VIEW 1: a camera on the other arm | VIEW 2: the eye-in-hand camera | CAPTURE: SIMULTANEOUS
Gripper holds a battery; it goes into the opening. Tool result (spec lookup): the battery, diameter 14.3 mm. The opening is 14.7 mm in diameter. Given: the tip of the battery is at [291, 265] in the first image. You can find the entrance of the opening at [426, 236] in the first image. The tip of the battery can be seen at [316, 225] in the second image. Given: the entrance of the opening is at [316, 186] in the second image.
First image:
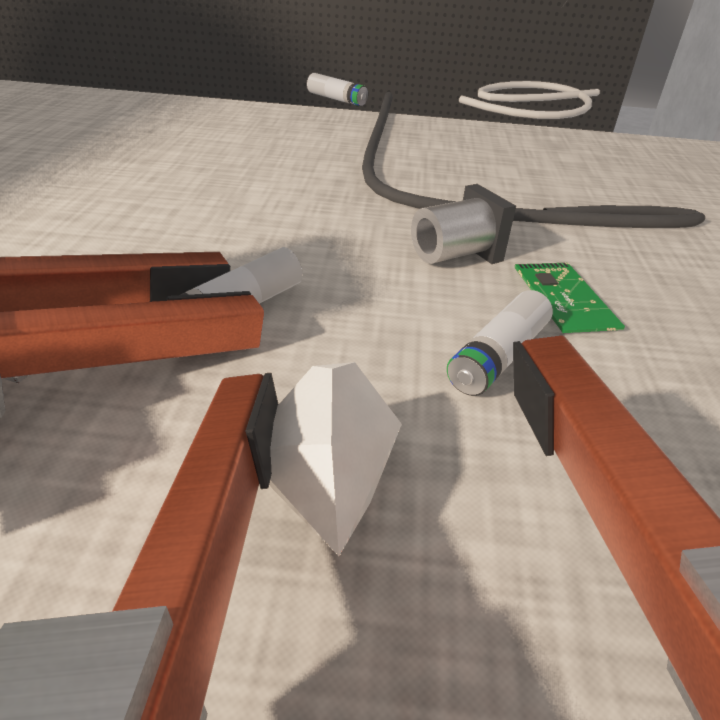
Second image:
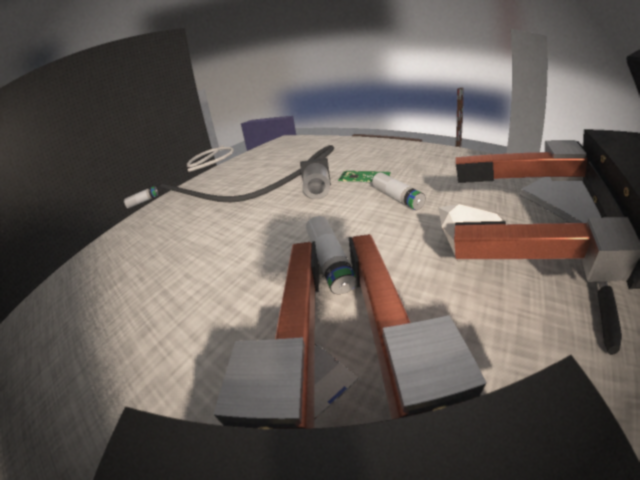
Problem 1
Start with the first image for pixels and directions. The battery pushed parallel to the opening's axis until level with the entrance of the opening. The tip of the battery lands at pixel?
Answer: [424, 235]
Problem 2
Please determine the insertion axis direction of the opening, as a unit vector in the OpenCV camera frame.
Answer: [0.87, -0.27, 0.42]
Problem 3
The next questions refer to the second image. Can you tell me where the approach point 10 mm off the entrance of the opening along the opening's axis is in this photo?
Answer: [316, 191]
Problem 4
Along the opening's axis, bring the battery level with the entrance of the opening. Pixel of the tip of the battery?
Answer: [315, 186]
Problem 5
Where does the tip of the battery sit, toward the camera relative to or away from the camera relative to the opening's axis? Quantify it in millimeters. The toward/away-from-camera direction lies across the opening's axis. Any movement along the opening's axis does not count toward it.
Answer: away, 0.4 mm
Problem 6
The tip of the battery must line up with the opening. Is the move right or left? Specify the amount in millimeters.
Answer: right, 1.1 mm
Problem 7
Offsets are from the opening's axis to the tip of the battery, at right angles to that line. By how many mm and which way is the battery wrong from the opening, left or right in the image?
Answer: 1.1 mm left
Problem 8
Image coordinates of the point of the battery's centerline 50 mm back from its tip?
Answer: [344, 285]
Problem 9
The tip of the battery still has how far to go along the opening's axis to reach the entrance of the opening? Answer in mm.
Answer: 59.6 mm
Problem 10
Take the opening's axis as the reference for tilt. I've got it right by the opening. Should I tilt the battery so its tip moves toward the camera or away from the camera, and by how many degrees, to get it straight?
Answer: Tip away from the camera, 5°
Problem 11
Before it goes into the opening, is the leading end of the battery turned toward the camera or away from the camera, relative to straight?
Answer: toward
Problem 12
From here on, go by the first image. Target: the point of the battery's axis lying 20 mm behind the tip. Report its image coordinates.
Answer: [245, 287]
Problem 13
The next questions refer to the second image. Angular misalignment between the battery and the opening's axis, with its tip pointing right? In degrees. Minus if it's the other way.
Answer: -14
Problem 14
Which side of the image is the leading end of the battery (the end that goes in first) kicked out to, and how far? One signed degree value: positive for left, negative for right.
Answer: 14°
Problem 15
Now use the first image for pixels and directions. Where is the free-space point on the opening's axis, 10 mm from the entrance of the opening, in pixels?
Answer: [406, 240]
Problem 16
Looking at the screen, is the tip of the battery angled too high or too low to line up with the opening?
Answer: Too high
